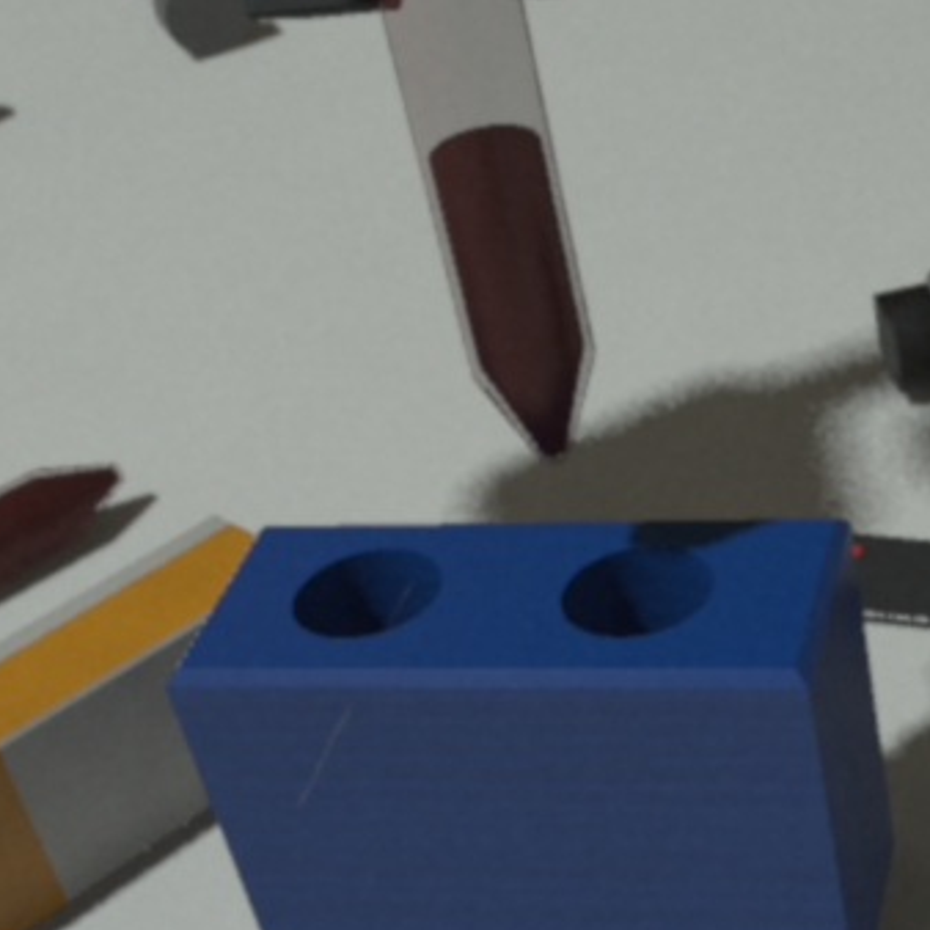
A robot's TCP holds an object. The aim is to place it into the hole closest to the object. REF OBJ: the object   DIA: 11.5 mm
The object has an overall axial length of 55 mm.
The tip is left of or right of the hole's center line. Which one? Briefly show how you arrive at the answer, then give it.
Tip at (555, 457), hole at (637, 590)
Gap along the axis ≈ 12.3 mm
Pushed straight in, it lands at (580, 564)
Its miss has a component of 50.0 px left
Scale that way ≈ 10.43 px/mm
Offset = 50.0 / 10.43 = 4.8 mm
So: Left
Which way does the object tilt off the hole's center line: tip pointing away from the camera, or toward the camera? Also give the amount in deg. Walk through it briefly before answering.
If it were straight, the object would be seen about 59° from end-on
It's seen about 59° from end-on
Its tail end leans 59 - 59 = 0°
So: 0 deg
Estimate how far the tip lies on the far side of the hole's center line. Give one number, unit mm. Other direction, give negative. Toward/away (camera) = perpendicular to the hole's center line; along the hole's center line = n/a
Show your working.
Tip at (555, 457), hole at (637, 590)
Gap along the axis ≈ 12.3 mm
Pushed straight in, it lands at (580, 564)
Its miss has a component of 37.7 px away from the camera
Scale that way ≈ 5.81 px/mm
Offset = 37.7 / 5.81 = 6.5 mm
So: 6.5
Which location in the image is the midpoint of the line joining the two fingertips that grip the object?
(450, 2)
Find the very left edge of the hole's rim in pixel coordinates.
(560, 607)
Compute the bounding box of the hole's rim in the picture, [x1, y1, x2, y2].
[560, 545, 714, 637]
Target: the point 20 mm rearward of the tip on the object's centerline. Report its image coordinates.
(511, 265)
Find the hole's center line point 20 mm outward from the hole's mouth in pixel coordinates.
(598, 409)
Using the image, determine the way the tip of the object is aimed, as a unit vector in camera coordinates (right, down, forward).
[0.12, 0.77, 0.63]
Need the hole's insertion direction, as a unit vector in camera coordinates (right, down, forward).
[0.12, 0.77, 0.63]
